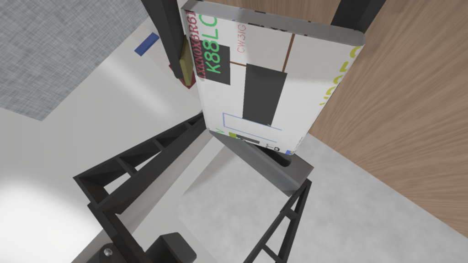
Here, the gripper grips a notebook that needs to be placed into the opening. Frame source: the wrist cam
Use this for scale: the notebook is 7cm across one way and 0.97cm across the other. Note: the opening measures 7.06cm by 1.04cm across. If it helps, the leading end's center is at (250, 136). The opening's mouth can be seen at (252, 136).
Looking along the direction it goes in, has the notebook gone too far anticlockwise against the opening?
Yes

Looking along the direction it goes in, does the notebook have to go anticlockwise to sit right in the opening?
No

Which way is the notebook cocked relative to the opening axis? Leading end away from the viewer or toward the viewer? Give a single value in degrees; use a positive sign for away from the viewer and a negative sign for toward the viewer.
0.0

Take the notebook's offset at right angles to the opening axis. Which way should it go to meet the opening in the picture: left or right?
Right

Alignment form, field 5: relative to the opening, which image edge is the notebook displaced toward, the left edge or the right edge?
Left edge

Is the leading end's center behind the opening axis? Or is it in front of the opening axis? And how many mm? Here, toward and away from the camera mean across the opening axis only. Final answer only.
In front, 2.4 mm

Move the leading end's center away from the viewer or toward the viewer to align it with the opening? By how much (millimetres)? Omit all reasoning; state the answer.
Away, 2.4 mm

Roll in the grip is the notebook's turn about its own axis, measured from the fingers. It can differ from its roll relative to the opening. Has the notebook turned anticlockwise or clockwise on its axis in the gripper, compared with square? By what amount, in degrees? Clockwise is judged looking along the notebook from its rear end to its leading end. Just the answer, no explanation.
Clockwise, 19.8°
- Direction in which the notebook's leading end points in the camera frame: [0.00, 0.50, 0.86]
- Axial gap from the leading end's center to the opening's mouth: 2.6 mm
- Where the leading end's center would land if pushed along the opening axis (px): (249, 138)
